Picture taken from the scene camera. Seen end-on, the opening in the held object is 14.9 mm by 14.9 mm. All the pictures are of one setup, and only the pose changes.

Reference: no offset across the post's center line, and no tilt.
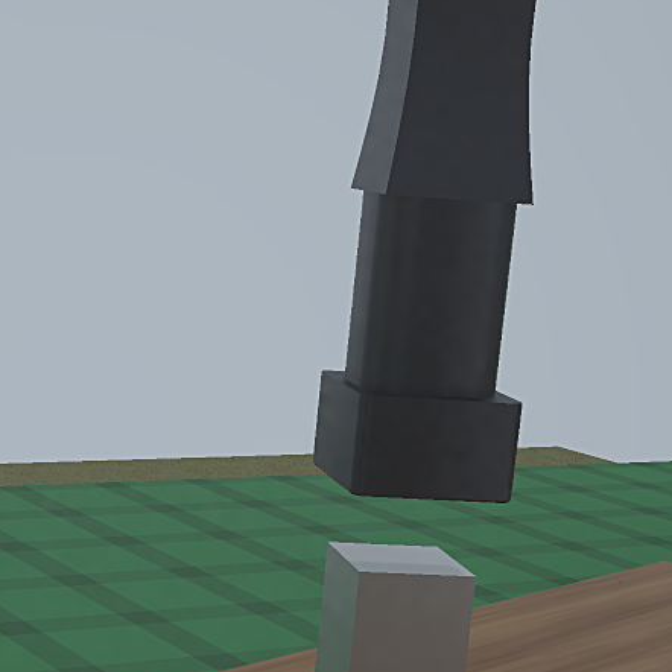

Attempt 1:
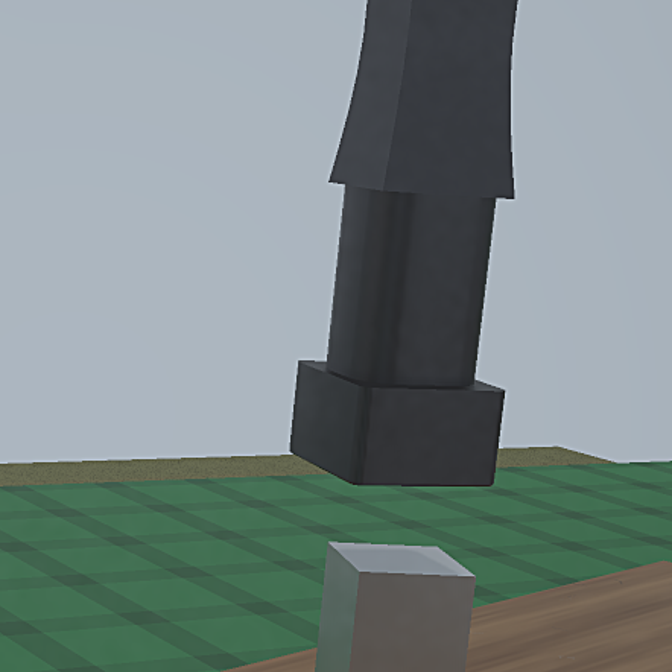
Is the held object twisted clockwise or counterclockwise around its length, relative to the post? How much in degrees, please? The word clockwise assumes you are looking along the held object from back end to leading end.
Counterclockwise, 10°
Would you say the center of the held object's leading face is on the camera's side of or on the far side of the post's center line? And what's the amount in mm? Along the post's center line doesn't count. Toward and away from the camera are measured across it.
Far side, 6.1 mm
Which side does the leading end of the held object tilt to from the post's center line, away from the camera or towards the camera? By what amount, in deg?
Away, 1°
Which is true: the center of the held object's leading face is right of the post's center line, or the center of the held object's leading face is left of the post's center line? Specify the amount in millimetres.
Left, 2.6 mm
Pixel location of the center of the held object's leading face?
(388, 468)
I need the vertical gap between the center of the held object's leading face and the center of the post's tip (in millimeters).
10.2 mm

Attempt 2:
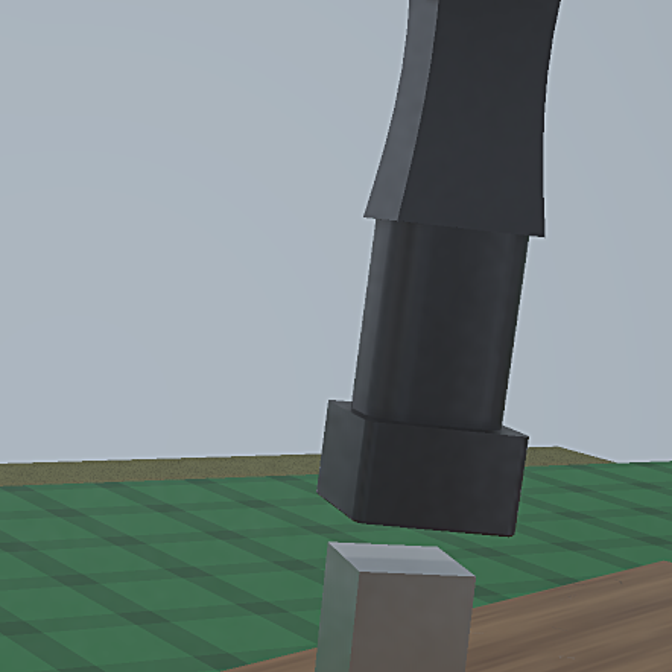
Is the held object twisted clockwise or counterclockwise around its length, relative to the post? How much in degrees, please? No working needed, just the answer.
Clockwise, 1°
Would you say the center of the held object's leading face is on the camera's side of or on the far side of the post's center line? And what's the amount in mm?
Camera's side, 2.4 mm
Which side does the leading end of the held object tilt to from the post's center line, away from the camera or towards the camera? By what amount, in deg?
Towards, 3°
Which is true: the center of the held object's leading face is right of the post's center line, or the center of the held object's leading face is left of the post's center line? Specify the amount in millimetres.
Right, 0.9 mm
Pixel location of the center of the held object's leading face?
(411, 514)
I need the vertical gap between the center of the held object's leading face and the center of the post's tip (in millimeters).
6.3 mm

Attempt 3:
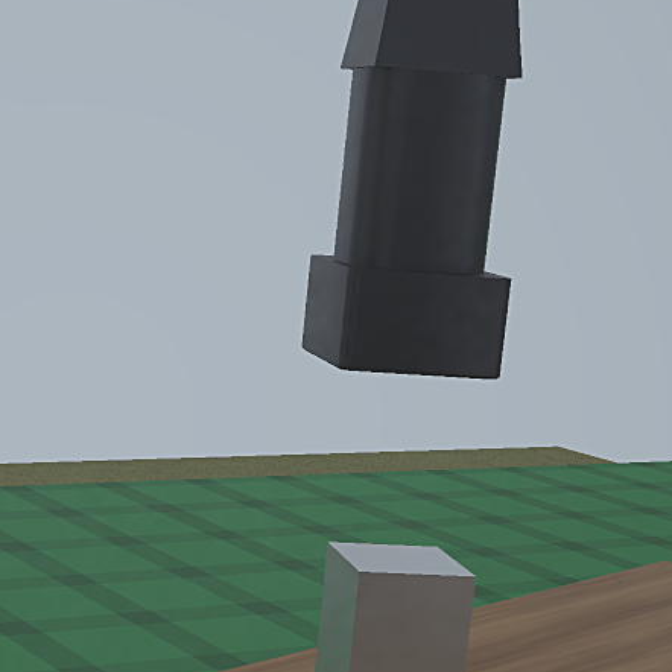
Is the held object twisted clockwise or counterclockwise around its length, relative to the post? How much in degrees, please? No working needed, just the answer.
0°
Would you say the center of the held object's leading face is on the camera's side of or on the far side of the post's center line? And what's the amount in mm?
Far side, 1.3 mm
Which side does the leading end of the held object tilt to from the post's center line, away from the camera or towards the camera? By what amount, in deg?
0°
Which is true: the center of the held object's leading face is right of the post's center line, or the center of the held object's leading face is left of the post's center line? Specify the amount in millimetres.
Left, 2.9 mm
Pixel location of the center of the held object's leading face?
(397, 363)
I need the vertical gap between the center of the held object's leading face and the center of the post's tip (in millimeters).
24.4 mm

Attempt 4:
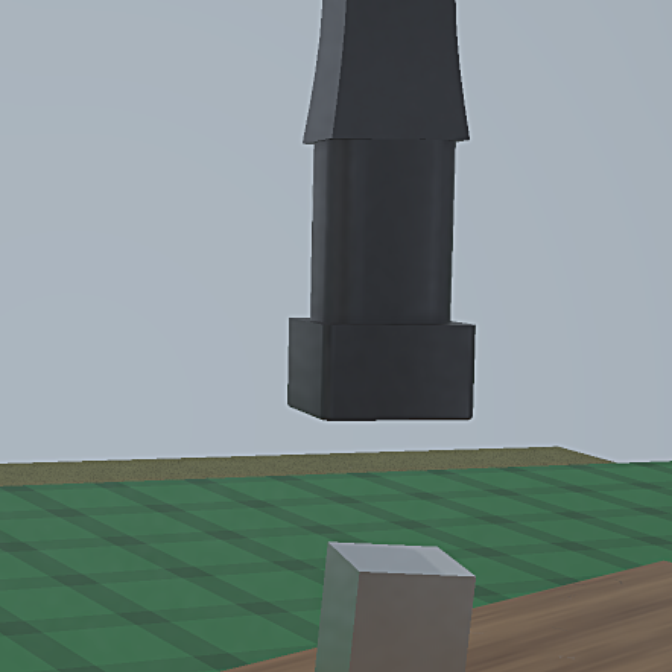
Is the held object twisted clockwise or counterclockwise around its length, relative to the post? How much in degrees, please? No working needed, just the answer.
0°
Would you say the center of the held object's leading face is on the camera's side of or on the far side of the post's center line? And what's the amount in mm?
Far side, 14.7 mm
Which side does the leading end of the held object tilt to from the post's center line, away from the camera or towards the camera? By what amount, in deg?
Towards, 3°
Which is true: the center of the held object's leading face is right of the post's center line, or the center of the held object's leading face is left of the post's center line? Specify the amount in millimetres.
Left, 4.9 mm
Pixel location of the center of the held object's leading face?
(377, 412)
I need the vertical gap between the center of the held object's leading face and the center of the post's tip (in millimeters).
16.0 mm

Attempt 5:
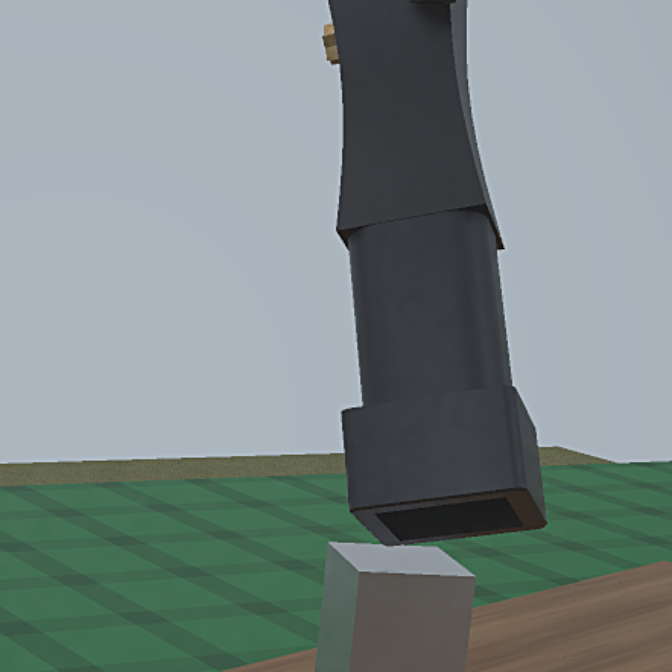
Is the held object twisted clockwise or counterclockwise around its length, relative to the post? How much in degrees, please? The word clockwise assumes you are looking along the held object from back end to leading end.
Clockwise, 29°
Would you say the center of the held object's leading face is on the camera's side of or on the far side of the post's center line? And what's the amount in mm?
Camera's side, 13.5 mm
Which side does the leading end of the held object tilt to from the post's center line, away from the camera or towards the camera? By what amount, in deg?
Towards, 26°
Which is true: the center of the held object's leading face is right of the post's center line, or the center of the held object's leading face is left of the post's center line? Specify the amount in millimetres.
Right, 5.5 mm
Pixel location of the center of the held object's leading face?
(450, 520)
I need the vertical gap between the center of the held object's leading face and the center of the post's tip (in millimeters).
8.5 mm

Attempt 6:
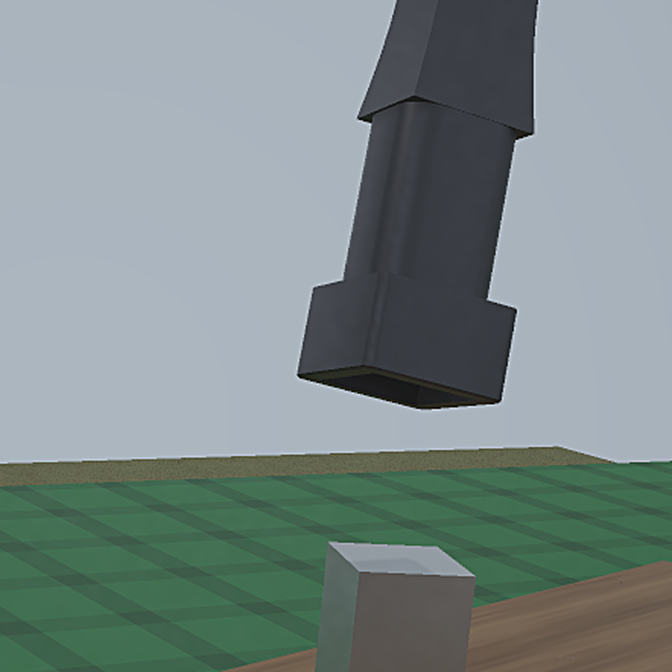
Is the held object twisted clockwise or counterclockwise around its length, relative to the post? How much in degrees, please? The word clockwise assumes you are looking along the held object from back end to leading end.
Counterclockwise, 11°
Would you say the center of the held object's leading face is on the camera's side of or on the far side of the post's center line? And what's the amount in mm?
Far side, 8.9 mm
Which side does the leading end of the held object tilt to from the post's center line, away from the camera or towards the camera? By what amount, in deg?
Towards, 17°
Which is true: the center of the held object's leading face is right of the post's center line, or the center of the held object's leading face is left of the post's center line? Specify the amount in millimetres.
Left, 2.8 mm
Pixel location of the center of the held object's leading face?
(395, 390)
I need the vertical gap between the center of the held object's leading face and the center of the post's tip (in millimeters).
20.0 mm

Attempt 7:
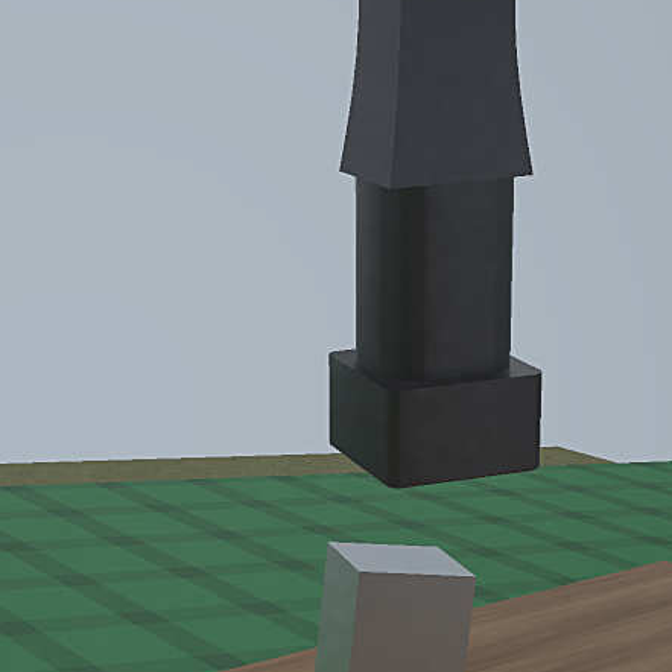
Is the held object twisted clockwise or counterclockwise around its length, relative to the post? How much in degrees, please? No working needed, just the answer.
Counterclockwise, 8°
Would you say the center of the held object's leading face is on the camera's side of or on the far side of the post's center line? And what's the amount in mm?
Far side, 1.8 mm
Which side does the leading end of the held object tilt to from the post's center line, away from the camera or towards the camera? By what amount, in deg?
Away, 9°
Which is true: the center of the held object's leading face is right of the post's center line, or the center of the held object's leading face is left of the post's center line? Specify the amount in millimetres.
Right, 2.5 mm
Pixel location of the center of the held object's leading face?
(431, 456)
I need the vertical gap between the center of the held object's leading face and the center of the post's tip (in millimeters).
13.1 mm
